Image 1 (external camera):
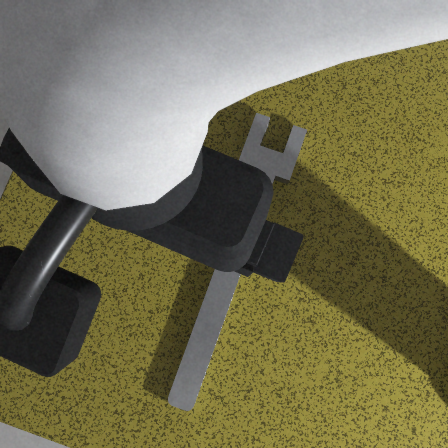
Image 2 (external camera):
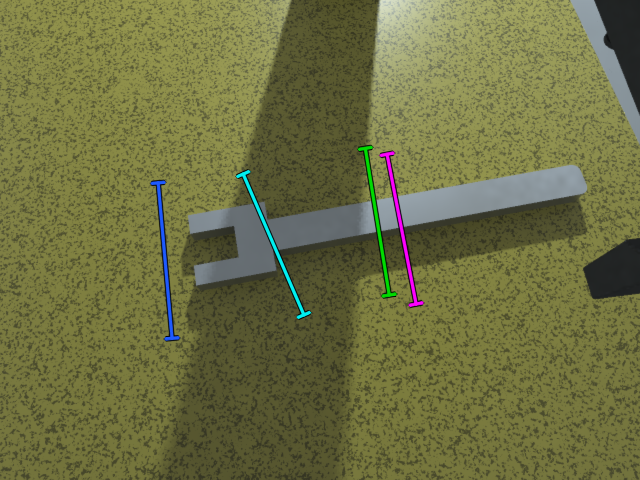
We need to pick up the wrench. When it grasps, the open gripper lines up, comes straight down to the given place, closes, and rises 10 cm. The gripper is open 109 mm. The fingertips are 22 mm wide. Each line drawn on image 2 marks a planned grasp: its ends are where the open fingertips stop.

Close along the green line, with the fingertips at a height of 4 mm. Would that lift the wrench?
Yes
